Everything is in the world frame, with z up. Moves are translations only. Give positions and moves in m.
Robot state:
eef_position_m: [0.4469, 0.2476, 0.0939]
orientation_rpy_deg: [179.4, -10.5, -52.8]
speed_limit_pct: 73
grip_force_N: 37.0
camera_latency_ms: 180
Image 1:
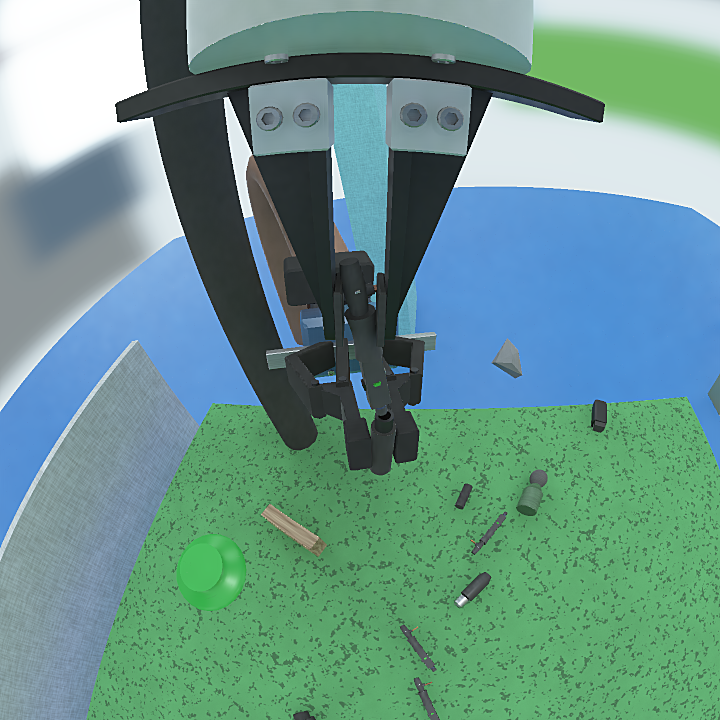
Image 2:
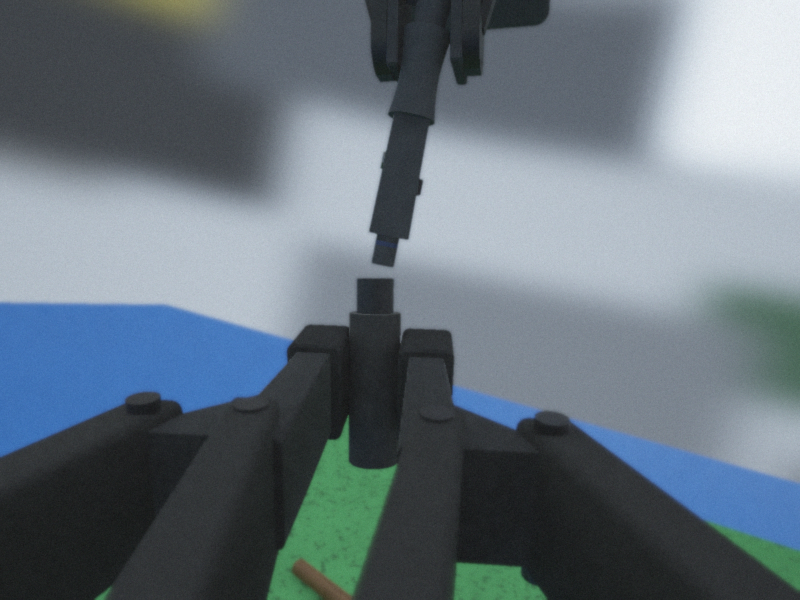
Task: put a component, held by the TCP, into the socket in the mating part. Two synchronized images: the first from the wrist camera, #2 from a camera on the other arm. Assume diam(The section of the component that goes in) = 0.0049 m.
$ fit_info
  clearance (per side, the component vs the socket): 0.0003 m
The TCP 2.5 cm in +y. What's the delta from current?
[0.0000, 0.0250, 0.0000]
